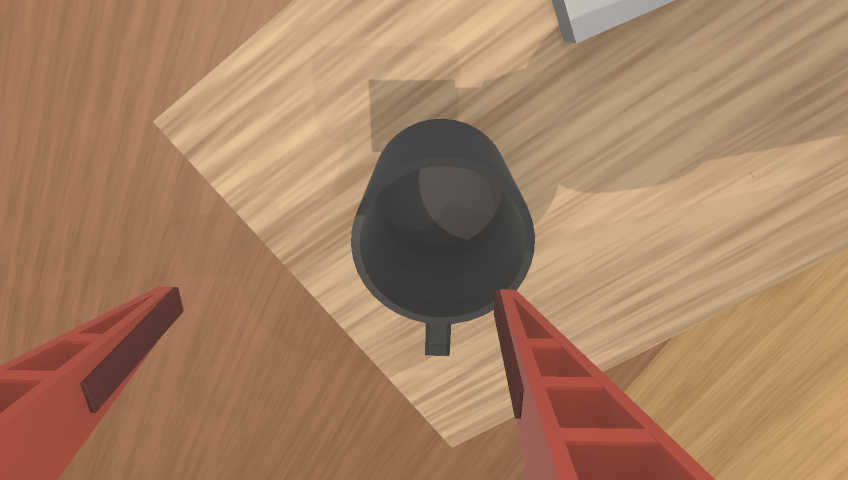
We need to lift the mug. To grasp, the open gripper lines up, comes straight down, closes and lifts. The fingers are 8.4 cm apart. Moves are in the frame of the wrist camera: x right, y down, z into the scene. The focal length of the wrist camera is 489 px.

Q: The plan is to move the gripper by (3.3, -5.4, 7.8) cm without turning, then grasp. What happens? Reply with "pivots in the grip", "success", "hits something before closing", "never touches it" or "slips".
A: slips

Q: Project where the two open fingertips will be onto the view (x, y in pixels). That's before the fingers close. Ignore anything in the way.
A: (348, 151) and (544, 152)
